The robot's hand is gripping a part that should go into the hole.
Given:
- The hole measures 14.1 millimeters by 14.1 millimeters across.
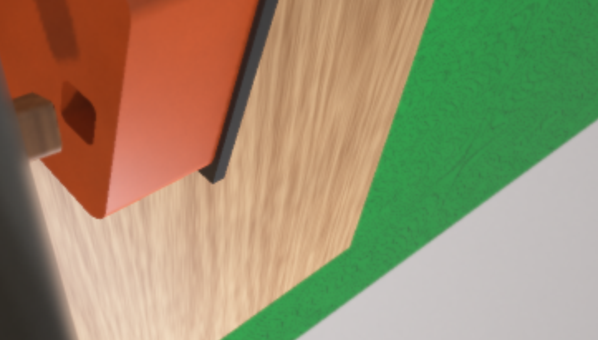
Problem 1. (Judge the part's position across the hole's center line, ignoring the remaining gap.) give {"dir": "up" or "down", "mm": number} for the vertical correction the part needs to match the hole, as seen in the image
{"dir": "down", "mm": 1}
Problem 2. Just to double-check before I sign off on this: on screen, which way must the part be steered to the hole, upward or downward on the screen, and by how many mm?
Downward, 1 mm
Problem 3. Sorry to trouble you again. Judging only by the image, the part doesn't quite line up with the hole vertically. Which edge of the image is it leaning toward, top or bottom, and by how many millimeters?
Top, 1 mm
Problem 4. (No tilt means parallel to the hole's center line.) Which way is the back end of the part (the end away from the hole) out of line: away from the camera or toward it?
Away from the camera
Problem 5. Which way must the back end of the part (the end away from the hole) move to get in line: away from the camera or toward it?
Toward it
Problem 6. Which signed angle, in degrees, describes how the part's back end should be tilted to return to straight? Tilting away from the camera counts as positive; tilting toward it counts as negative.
-4°
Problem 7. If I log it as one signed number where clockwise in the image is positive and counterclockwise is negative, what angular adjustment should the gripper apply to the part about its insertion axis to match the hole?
26°
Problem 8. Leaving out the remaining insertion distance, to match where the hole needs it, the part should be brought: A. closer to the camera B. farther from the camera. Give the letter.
B
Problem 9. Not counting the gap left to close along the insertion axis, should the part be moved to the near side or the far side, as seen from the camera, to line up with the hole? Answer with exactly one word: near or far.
far
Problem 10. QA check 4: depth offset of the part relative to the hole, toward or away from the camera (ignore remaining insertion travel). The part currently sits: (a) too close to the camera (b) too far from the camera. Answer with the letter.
a
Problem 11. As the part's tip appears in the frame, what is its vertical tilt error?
Tip tilted down
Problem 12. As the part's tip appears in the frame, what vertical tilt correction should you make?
Tip tilted up
